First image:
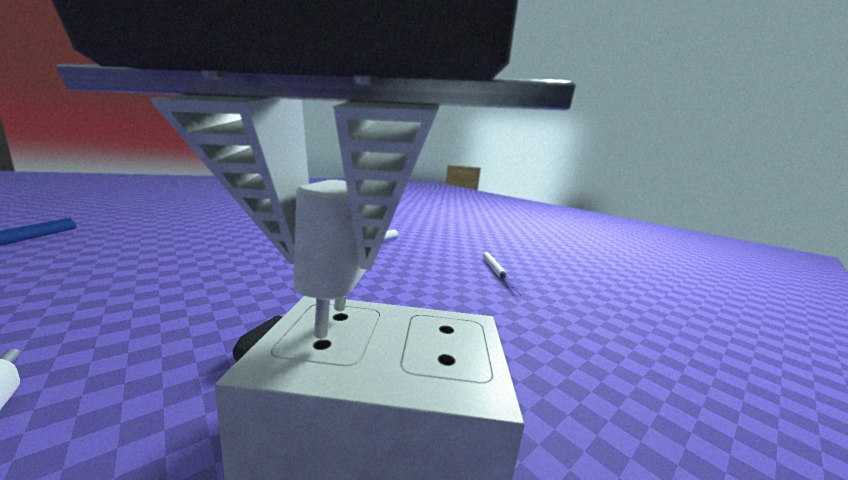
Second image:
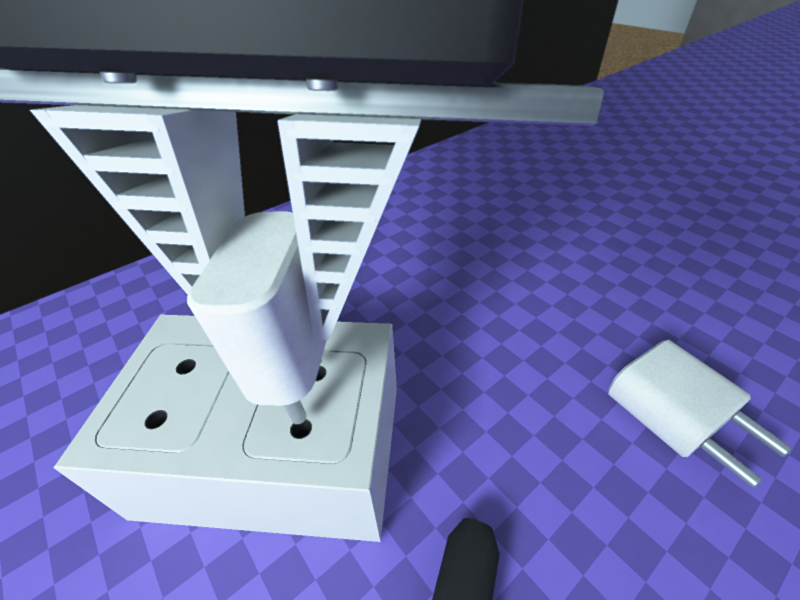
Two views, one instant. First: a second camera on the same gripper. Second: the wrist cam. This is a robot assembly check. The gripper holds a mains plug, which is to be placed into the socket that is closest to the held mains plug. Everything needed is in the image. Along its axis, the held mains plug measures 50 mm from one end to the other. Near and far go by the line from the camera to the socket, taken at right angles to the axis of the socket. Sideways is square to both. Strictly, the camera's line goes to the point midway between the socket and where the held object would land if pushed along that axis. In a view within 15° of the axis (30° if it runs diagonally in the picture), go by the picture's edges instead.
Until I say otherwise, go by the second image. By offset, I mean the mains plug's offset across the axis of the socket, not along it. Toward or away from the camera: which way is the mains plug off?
Away from the camera

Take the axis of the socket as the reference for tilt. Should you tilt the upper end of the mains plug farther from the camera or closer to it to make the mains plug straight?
closer

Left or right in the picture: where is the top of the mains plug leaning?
Left

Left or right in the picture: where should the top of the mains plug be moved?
Right

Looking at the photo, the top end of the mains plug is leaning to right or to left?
left
